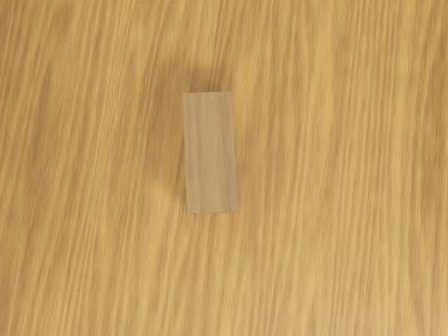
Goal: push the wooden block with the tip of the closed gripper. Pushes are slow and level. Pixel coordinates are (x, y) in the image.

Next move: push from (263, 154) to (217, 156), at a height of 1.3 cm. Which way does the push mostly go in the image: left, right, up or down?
left

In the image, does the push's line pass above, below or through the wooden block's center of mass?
Through it

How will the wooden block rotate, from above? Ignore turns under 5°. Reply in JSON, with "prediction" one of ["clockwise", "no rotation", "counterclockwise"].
{"prediction": "no rotation"}
